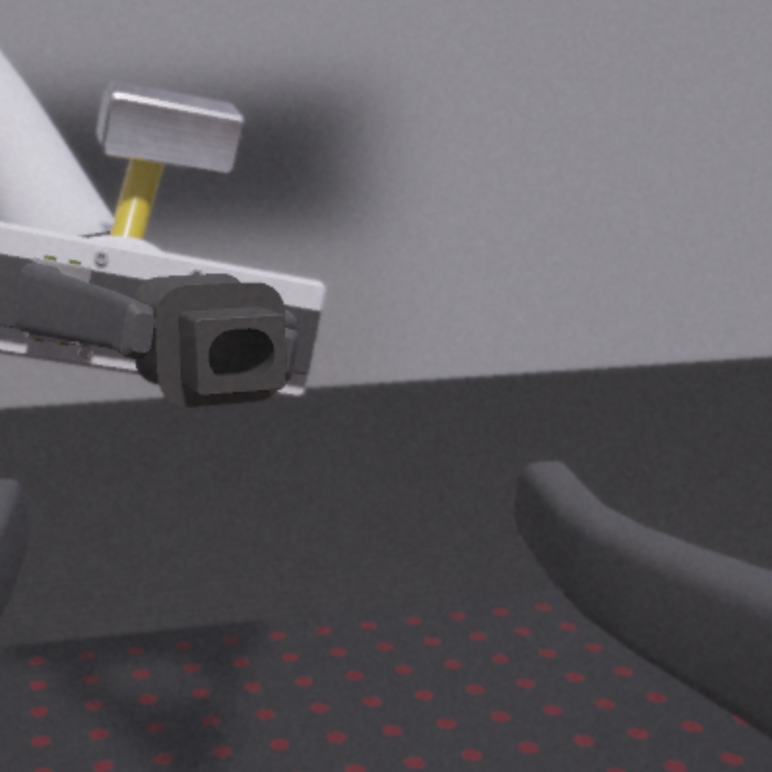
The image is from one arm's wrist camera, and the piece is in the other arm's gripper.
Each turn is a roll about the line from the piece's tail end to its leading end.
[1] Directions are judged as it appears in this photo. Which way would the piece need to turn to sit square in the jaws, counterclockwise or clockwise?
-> Clockwise
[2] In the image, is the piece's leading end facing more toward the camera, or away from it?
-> Toward
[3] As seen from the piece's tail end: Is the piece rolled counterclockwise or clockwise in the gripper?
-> Clockwise
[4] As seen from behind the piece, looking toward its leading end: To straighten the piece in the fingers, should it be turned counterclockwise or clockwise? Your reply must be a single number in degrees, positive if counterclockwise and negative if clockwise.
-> +12.8
